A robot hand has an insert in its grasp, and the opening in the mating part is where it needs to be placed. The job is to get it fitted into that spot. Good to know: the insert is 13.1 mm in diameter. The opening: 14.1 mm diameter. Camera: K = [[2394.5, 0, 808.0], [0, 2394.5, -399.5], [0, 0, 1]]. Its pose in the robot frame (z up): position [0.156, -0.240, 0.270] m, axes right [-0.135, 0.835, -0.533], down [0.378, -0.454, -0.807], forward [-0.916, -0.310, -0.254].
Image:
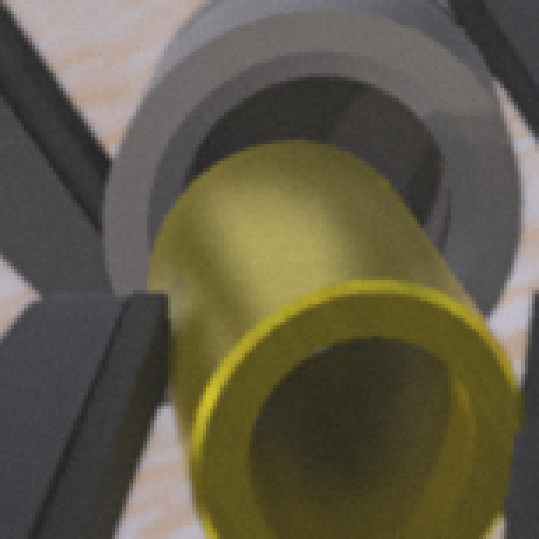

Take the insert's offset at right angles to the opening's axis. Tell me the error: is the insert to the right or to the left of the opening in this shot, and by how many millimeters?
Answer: To the left, 1.4 millimeters

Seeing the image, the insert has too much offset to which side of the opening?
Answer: The left

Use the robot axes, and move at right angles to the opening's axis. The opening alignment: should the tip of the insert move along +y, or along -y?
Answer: +y

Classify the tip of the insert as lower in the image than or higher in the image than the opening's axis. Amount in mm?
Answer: Lower, 1.3 mm

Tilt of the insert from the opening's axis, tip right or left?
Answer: Left

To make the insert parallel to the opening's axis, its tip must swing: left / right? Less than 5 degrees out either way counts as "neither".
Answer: Right

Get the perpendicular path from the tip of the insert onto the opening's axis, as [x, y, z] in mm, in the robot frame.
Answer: [-0.9, 1.7, 0.2]

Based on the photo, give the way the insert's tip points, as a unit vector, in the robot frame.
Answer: [-0.82, -0.57, -0.08]

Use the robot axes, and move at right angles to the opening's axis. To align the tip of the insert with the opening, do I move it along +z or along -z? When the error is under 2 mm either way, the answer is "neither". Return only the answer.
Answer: neither

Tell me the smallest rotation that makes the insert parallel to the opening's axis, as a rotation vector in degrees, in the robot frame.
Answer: [3, -4, -6]
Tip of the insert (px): [284, 273]
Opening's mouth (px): [316, 215]
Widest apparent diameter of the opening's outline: 279 px
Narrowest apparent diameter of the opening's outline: 264 px
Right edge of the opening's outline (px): [452, 209]
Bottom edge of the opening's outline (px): [316, 350]
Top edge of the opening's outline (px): [317, 80]
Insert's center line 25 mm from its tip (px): [355, 433]
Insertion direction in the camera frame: [-0.18, 0.01, 0.98]
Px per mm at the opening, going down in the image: 19.2

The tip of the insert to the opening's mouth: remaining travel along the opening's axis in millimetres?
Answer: Can't tell exactly from nearly end-on: roughly 2 to 16 mm. A side view would help.
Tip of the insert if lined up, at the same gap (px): [314, 246]
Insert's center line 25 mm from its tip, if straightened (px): [264, 440]
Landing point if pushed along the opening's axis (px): [288, 240]
